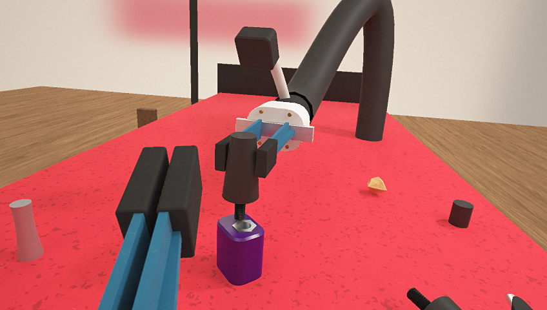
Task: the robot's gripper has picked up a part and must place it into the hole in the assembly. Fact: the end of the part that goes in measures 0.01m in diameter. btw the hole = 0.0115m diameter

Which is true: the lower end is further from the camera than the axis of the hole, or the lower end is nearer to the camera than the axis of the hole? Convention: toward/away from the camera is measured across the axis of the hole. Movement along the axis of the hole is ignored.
Further
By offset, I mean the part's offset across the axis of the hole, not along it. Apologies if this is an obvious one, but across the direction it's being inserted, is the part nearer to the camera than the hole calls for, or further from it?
further
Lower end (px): (239, 218)
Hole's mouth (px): (244, 225)
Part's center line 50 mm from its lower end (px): (242, 166)
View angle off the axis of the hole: 58.3 deg
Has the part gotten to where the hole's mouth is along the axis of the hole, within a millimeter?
Yes
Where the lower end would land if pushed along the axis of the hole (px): (239, 218)
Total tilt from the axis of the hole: 1.1 deg
